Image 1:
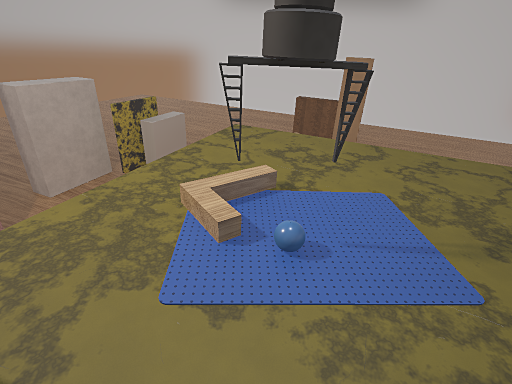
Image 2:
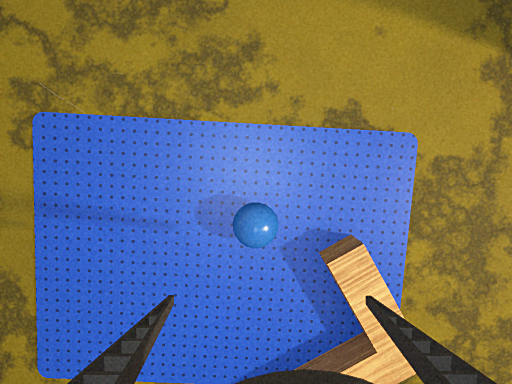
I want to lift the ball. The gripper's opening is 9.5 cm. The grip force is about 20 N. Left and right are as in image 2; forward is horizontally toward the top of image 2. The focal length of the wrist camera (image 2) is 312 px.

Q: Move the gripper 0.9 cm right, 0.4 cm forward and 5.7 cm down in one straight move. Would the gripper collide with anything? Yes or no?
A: No

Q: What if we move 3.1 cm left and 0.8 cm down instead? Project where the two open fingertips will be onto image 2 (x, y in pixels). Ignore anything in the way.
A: (117, 292) and (300, 293)
